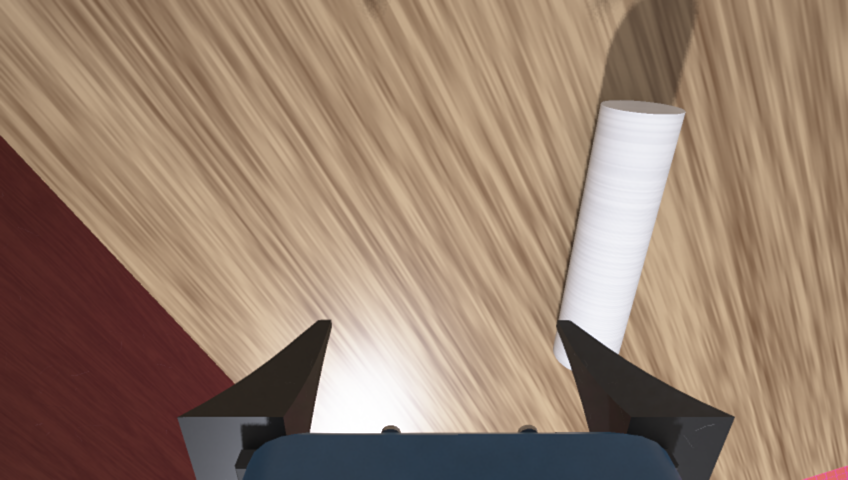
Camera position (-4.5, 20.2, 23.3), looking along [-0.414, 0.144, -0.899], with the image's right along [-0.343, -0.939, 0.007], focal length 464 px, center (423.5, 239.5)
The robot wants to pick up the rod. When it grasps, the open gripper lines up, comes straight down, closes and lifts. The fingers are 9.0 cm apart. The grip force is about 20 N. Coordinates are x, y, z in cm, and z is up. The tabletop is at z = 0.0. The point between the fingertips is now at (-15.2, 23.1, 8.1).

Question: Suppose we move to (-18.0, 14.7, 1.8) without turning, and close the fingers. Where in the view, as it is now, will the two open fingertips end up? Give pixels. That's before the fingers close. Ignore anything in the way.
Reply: (523, 244) and (695, 245)

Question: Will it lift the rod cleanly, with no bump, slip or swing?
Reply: Yes.
